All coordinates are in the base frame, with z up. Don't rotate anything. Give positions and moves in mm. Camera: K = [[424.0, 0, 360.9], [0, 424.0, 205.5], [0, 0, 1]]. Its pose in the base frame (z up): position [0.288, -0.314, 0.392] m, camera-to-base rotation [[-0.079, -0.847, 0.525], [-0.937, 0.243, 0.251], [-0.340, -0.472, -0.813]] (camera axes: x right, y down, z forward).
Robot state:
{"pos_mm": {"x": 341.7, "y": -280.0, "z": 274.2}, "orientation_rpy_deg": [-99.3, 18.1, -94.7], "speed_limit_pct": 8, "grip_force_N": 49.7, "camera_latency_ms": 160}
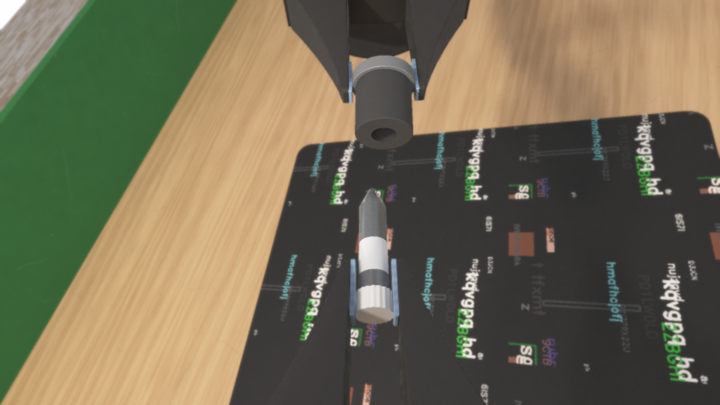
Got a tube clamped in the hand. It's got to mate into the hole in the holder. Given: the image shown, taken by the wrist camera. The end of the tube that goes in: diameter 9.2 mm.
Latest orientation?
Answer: [-99.3, 18.1, -94.7]

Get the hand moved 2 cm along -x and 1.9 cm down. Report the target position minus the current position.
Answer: {"x": -20.0, "y": 0.0, "z": -19.0}
